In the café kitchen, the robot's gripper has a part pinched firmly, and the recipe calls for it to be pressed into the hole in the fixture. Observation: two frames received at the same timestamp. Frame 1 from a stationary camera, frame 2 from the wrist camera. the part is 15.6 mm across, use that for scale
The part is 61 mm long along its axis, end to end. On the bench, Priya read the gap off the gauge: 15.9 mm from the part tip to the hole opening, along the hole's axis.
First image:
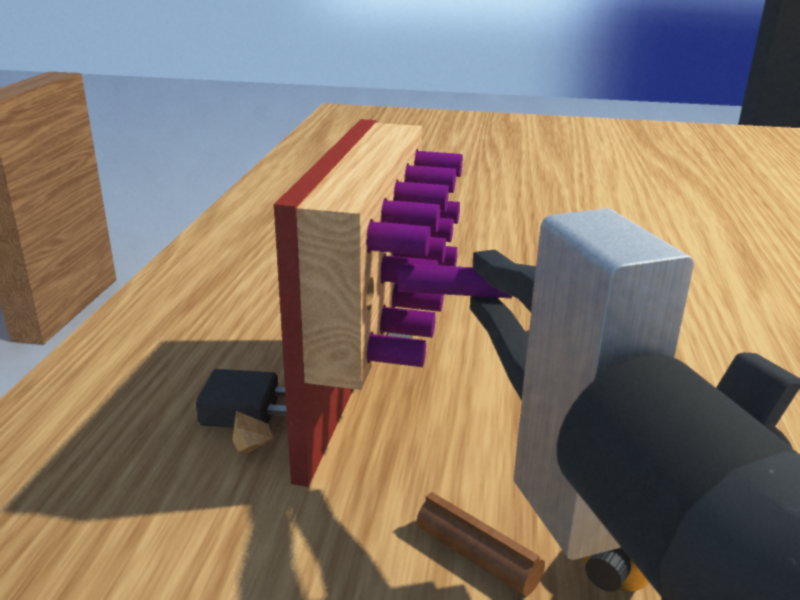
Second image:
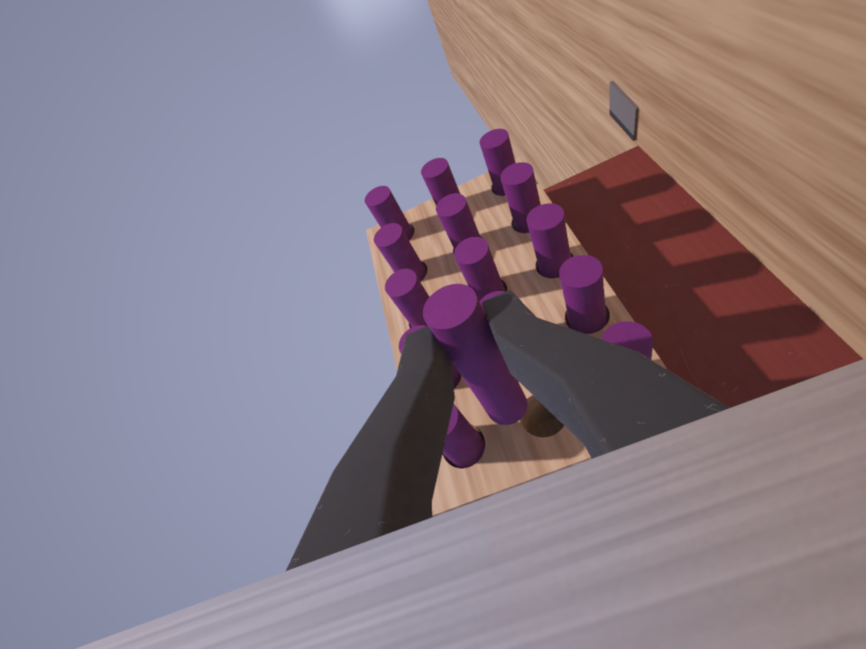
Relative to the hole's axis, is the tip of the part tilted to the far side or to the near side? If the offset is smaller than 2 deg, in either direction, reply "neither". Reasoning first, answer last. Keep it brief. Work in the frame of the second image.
If it were straight, the part would be seen about 25° from end-on
It's seen about 30° from end-on
Its rear end leans 30 - 25 = 5° to the far side, so its tip points to the near side
=> near side

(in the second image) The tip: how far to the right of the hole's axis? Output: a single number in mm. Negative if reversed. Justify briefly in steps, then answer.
Tip at [506, 405], hole at [542, 414]
Gap along the axis ≈ 15.9 mm
Pushed straight in, it lands at [515, 420]
Its miss has a component of 27.2 px left
Scale that way ≈ 2.52 px/mm
Offset = 27.2 / 2.52 = 10.8 mm
=> -10.8

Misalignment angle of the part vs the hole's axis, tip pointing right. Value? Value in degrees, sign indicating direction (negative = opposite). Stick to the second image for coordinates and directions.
0
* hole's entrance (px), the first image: [370, 293]
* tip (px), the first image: [399, 277]
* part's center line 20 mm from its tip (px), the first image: [436, 279]
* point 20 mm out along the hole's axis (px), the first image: [405, 297]
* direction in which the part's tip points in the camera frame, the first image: [-0.99, -0.06, 0.11]
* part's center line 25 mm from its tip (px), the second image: [487, 372]
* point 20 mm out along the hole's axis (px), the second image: [534, 393]
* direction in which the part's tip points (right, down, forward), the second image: [0.38, 0.58, 0.72]
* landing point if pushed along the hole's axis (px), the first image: [371, 274]
